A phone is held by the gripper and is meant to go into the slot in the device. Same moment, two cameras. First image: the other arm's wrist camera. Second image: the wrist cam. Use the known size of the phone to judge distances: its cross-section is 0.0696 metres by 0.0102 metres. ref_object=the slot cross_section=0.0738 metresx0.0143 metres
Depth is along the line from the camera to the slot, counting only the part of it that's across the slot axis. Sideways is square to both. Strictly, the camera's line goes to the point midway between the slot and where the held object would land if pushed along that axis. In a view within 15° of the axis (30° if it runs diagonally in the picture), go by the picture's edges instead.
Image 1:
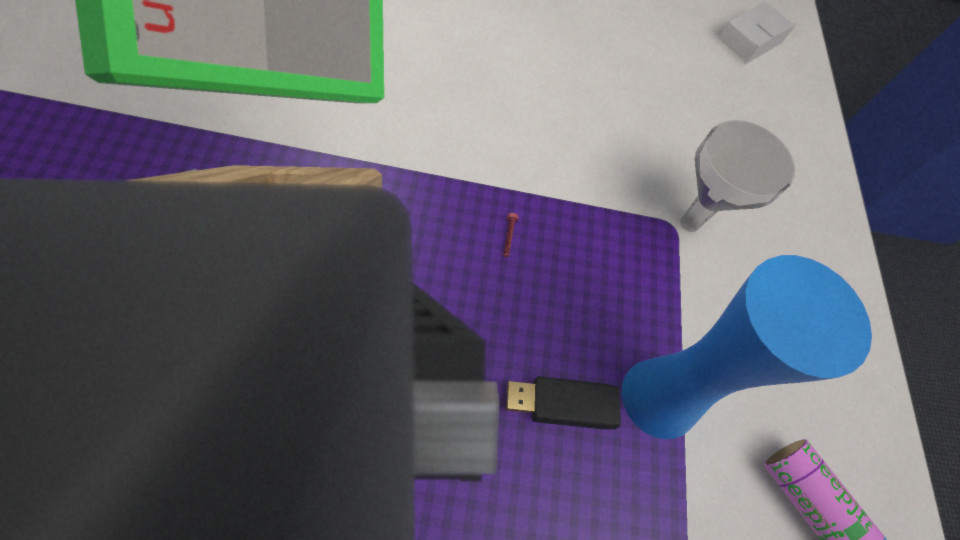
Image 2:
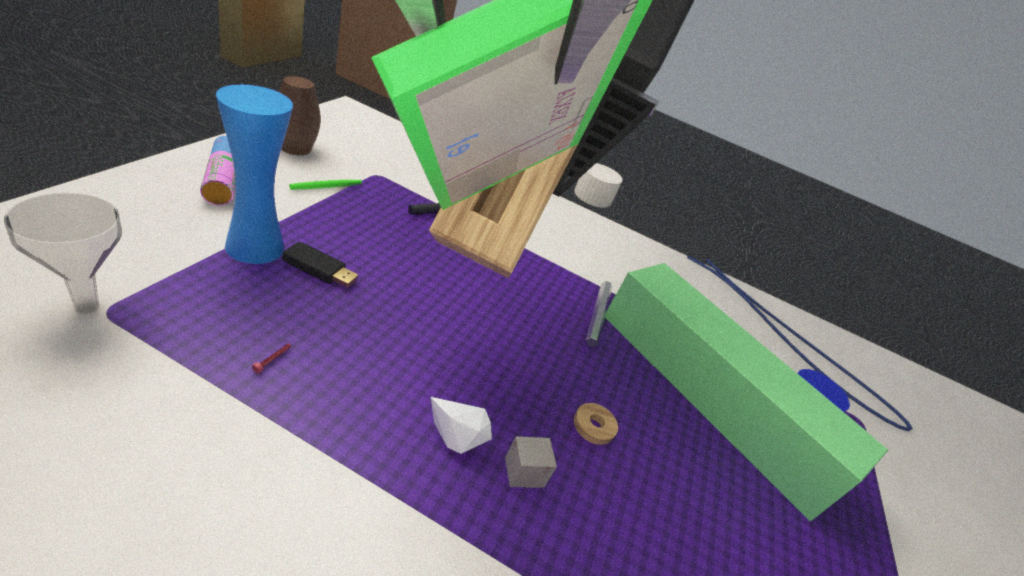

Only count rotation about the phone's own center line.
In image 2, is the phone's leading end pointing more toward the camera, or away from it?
Away
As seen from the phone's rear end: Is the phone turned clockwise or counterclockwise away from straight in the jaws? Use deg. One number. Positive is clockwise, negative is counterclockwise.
-30
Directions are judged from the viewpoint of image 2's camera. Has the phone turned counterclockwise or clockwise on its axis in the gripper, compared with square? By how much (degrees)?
30° counterclockwise
